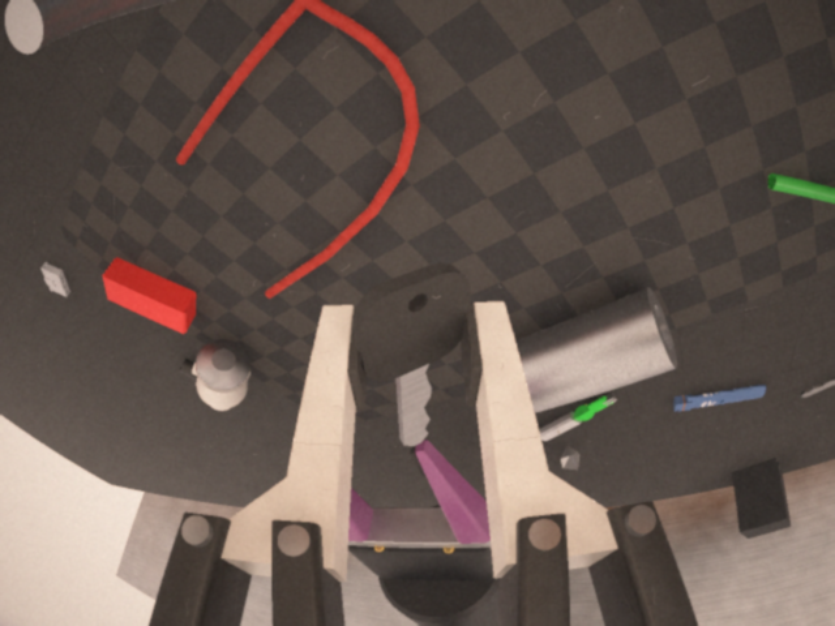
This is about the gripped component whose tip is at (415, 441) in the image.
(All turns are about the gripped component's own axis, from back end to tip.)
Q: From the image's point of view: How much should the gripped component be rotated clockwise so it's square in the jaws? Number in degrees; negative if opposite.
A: 28
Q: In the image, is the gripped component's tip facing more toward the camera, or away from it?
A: Away
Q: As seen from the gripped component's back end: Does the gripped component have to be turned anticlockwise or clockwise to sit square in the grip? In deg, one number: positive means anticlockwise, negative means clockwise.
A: -28
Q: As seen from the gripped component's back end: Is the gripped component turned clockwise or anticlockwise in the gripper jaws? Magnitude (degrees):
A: 28° anticlockwise
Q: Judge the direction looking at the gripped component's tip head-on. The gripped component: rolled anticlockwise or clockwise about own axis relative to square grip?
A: Clockwise
